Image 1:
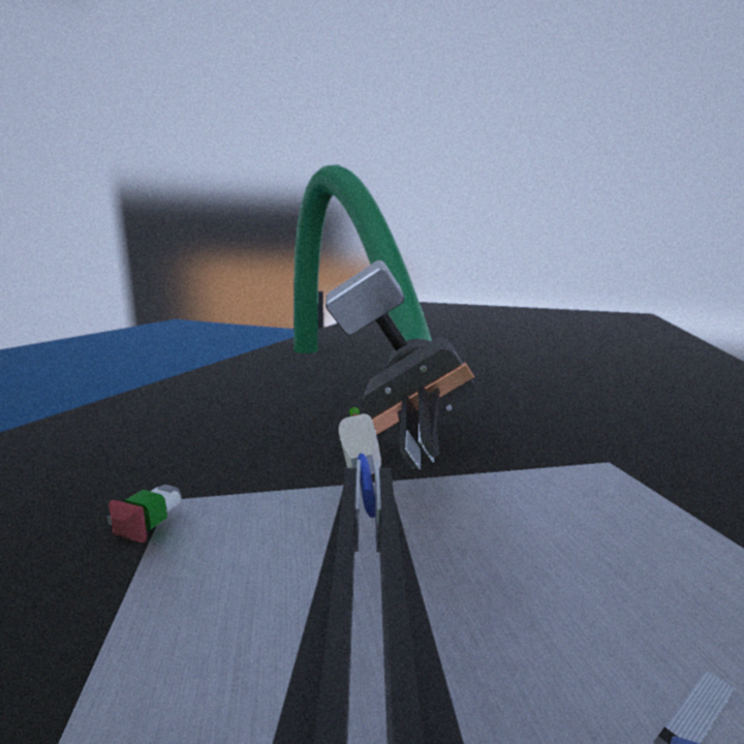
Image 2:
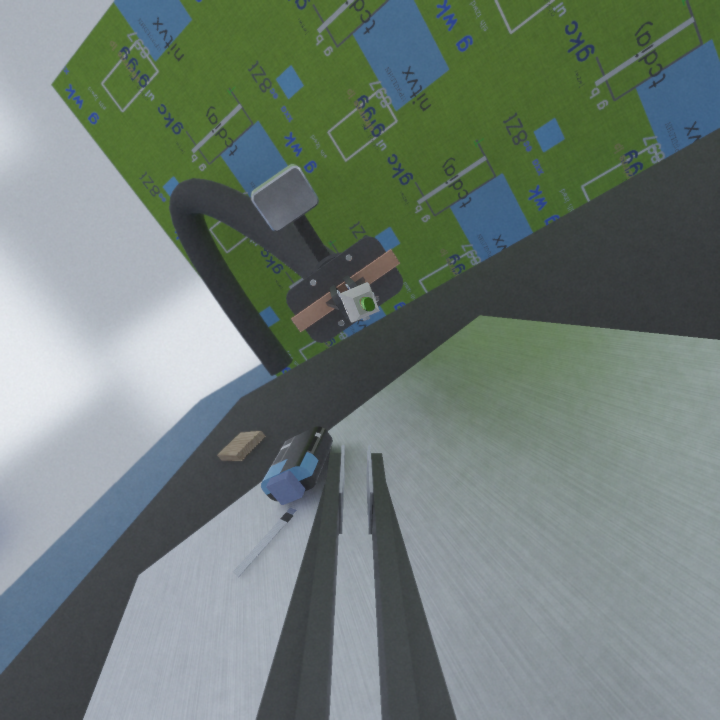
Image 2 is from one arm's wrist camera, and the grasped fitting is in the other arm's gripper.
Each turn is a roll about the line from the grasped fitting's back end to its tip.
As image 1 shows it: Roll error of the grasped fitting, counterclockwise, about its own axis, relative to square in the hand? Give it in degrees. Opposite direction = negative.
12

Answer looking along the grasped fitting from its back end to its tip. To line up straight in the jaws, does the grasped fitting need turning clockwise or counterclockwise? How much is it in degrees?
Clockwise, 12°

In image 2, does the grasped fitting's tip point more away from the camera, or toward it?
Toward

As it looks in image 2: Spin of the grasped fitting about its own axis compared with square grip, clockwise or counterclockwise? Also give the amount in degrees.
Clockwise, 12°
